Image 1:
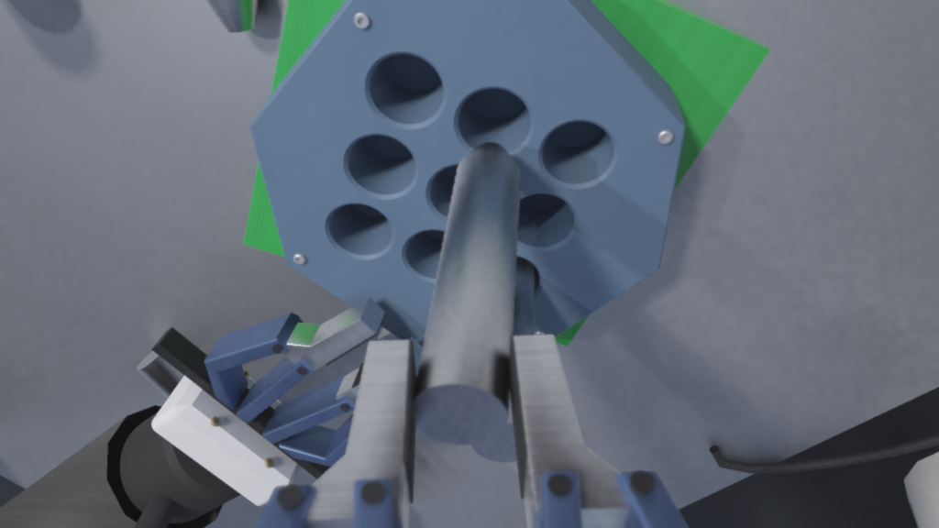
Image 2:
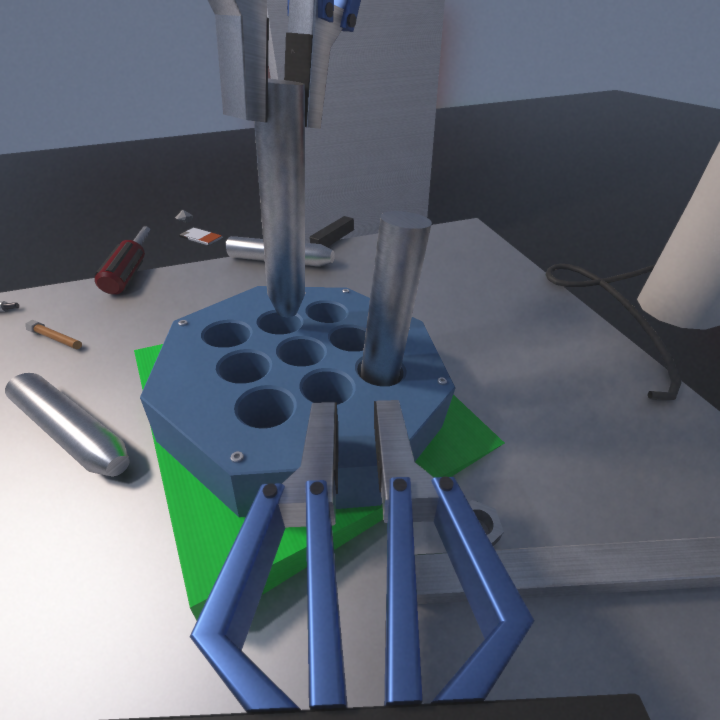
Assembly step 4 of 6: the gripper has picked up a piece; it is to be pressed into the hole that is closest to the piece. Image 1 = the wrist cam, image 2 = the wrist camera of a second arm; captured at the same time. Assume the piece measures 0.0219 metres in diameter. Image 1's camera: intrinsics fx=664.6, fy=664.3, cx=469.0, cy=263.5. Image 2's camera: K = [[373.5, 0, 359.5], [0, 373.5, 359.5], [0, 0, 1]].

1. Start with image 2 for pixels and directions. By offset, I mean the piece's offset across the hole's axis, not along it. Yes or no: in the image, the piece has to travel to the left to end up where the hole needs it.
Yes
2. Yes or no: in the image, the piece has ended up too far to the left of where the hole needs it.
No
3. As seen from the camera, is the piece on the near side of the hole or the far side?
near
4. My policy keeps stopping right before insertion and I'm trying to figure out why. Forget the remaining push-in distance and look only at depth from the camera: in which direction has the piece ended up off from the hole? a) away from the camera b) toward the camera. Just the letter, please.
b
